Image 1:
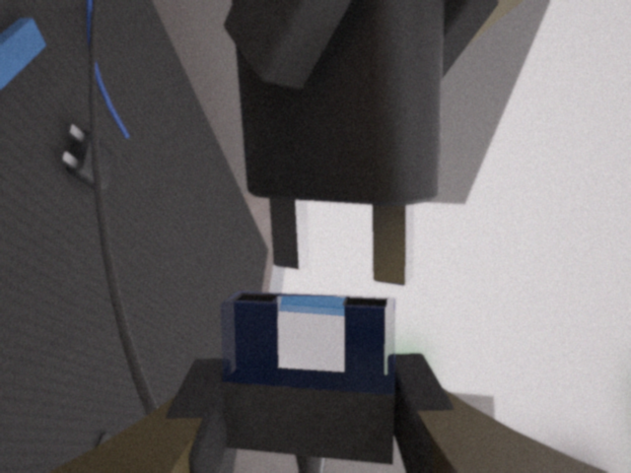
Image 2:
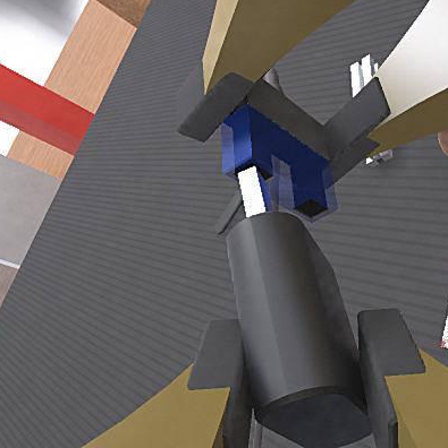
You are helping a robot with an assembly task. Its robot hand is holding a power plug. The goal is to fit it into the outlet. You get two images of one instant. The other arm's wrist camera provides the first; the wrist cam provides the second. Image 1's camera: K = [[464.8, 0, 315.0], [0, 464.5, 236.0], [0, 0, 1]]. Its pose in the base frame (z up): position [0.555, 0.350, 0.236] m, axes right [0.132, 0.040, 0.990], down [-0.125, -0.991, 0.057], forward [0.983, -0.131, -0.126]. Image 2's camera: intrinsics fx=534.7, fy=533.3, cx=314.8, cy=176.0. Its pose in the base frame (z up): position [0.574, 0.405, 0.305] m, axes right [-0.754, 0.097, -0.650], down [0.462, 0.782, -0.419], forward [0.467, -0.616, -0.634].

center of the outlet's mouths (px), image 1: (309, 299)
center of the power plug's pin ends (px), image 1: (339, 273)
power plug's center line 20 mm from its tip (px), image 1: (336, 170)
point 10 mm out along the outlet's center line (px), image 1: (309, 249)
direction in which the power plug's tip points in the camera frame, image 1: [0.04, 0.97, 0.26]
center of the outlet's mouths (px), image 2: (284, 193)
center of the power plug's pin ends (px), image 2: (270, 202)
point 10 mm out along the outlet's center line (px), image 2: (288, 227)
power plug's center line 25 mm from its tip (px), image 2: (293, 295)
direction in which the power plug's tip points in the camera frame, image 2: [-0.24, -0.74, 0.63]
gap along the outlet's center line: 5.3 mm
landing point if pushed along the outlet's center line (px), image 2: (268, 184)
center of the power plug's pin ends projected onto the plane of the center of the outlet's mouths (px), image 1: (339, 300)
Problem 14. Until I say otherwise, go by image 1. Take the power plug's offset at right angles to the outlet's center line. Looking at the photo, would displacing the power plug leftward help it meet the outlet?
Yes
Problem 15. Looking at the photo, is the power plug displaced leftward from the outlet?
No
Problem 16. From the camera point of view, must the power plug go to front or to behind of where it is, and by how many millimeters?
To behind, 0.9 mm
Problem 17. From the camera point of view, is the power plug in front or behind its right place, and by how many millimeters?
In front, 0.9 mm
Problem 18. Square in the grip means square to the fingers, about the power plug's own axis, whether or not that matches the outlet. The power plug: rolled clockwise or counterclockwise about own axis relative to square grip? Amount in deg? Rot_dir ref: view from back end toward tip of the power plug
18 degrees counterclockwise
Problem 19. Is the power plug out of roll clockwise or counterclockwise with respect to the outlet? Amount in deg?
20 degrees clockwise
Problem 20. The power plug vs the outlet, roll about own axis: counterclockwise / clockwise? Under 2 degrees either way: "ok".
clockwise
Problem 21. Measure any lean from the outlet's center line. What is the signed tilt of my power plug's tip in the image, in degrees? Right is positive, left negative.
2°
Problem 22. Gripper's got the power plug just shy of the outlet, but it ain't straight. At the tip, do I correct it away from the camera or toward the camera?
Toward
